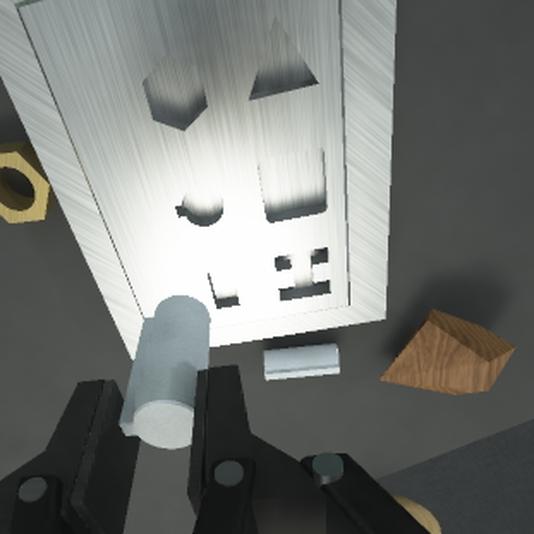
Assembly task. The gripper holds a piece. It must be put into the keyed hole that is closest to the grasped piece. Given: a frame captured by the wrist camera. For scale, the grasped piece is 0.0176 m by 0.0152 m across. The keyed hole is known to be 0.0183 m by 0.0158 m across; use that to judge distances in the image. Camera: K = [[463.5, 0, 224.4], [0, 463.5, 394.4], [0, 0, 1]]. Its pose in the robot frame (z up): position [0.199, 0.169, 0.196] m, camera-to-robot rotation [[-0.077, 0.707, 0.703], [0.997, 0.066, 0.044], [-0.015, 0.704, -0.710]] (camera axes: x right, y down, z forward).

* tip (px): [182, 318]
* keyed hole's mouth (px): [203, 206]
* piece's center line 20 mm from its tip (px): [175, 367]
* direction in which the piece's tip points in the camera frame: [0.02, -0.70, 0.71]
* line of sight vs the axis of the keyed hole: 22.9 degrees
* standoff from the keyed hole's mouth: 69 mm
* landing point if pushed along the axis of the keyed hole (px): [197, 209]
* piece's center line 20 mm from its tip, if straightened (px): [175, 367]
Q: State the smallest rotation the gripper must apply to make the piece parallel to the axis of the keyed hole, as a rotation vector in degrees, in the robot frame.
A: [0, 0, 0]
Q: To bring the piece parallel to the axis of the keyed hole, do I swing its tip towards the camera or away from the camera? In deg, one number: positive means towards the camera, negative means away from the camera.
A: 0.0
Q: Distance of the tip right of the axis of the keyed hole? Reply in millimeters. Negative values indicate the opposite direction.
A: -2
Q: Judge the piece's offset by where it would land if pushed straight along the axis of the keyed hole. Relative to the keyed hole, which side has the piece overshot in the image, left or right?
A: Left
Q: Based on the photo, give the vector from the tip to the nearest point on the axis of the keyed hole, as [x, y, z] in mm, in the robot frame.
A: [-1.2, 2.1, 0.0]
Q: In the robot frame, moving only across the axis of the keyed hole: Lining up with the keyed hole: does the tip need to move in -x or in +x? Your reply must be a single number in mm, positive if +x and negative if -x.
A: -1
